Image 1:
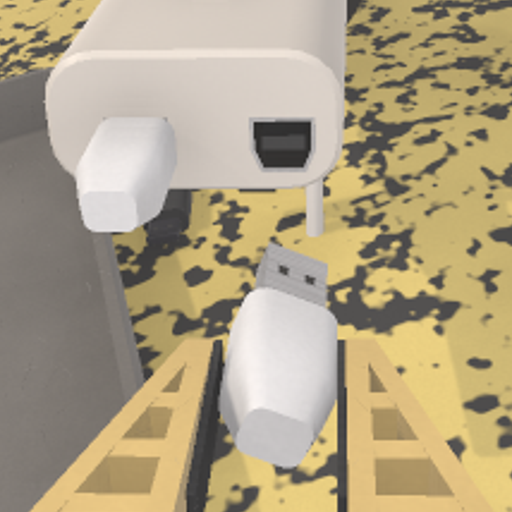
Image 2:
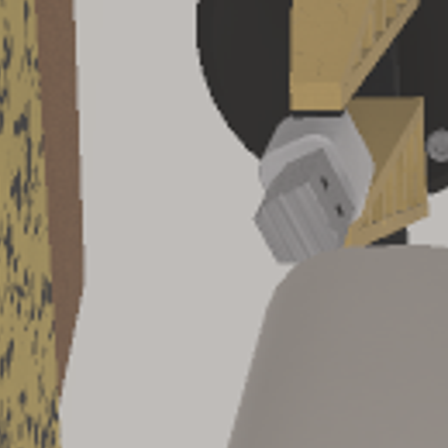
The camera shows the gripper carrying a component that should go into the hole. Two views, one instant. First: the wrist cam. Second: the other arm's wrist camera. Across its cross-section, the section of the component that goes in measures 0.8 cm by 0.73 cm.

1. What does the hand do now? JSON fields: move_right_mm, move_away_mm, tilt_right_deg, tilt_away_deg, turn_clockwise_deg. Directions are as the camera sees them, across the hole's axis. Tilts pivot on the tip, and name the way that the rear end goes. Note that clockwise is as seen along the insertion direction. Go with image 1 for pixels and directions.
{"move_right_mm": -2.9, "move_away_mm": -6.9, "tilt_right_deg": -1, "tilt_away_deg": 3, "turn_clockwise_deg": -24}

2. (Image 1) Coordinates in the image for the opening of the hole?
[282, 144]

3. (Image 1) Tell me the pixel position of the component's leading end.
[288, 274]

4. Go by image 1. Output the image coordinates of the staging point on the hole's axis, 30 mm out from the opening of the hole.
[266, 257]

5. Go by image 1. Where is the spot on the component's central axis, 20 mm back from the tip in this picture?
[280, 369]

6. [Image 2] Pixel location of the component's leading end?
[295, 229]

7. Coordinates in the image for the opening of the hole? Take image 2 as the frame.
[352, 333]

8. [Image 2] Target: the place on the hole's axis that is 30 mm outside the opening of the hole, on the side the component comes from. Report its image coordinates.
[368, 219]

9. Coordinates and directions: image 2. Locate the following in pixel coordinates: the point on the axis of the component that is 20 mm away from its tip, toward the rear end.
[319, 166]

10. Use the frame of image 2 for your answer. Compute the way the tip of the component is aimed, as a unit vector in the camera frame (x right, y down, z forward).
[-0.09, 0.36, -0.93]

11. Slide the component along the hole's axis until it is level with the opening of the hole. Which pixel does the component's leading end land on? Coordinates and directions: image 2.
[271, 317]

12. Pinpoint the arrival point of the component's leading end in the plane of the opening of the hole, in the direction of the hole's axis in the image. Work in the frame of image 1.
[297, 188]
